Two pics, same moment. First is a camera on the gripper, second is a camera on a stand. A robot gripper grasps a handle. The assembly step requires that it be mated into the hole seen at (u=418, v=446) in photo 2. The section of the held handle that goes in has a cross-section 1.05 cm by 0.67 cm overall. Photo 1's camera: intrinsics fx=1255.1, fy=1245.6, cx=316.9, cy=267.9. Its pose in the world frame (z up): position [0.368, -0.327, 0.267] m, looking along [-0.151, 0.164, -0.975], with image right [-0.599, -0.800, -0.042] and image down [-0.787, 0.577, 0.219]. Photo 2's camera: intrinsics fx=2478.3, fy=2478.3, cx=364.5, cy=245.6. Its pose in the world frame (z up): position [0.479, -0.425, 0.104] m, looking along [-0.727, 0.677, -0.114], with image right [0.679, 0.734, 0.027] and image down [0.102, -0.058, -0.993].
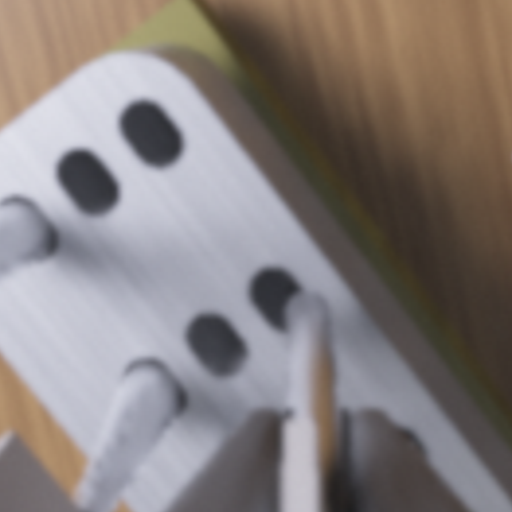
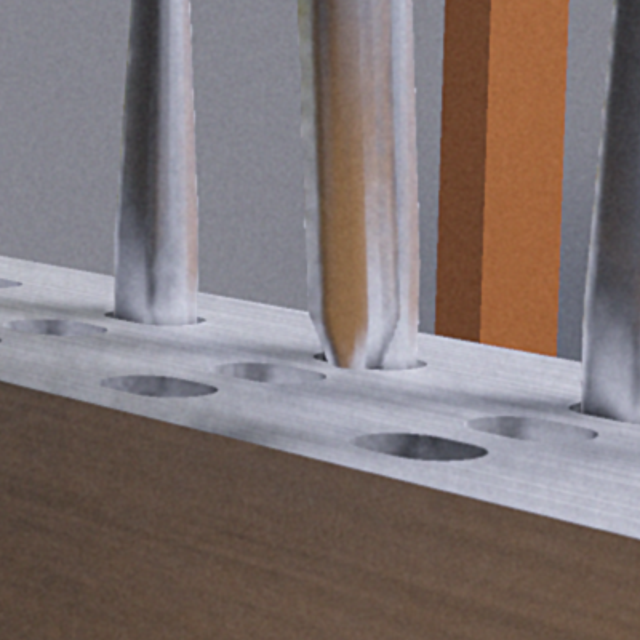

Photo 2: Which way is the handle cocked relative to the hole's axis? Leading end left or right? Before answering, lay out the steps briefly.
Leading end at [355, 362]
20 mm back along its center line: [347, 118]
If it were straight, that would be at [362, 118]
The difference has a component of 14.6 px left
At about 12.36 px/mm, that's 14.6 / 12.36 = 1.2 mm
Its rear end leans asin(1.2 / 20) = 3° that way, so its leading end points right
=> right
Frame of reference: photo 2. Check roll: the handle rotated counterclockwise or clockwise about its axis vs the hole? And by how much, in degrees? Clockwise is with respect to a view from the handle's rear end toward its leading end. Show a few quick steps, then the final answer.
Across its leading end, its midline runs from [331, 364] to [379, 361]
Matched to the hole, that would run from [337, 366] to [373, 359]
So it's rolled about 29° clockwise
=> clockwise, 29°
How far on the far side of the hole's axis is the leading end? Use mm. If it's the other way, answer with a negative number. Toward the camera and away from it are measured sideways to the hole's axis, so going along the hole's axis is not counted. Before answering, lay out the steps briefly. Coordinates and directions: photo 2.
Photo 2: leading end at [355, 362], hole at [418, 446]
Photo 1: leading end at [310, 316], hole at [280, 300]
Let g be the gap along the axis, d the offset away from photo 2's camera, and s the offset to the right in photo 2
s ≈ -5.3 mm
In photo 2 it looks 6.7 mm out along the axis: 0.98 g + 0.19 d = 6.7
In photo 1 it looks 1.2 mm out along the axis: 0.25 g + 0.95 d + 0.16 s = 1.2
Solving: g = 6.8 mm, d = 0.4 mm
=> 0.4
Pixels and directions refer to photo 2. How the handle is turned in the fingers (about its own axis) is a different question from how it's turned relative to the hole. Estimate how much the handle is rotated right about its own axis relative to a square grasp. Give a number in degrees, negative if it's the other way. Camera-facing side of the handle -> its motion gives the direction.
7
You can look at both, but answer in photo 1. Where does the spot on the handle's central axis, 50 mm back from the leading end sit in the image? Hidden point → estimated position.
[314, 422]
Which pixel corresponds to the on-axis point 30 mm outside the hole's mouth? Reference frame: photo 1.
[265, 350]
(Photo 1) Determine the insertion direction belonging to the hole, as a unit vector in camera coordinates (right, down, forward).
[0.04, -0.22, 0.97]
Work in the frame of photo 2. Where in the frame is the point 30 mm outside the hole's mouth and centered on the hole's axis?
[429, 80]
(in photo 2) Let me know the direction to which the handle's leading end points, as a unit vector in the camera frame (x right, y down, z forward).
[0.03, 0.99, 0.12]
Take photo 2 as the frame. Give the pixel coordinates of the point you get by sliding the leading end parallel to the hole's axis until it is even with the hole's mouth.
[353, 443]
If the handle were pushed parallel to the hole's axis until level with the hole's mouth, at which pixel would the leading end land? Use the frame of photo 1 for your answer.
[312, 305]
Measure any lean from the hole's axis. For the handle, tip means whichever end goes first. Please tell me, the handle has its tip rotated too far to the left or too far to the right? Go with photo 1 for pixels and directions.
Too far to the left.
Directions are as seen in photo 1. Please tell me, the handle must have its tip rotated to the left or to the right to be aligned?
To the right.
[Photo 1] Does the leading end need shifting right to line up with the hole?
no
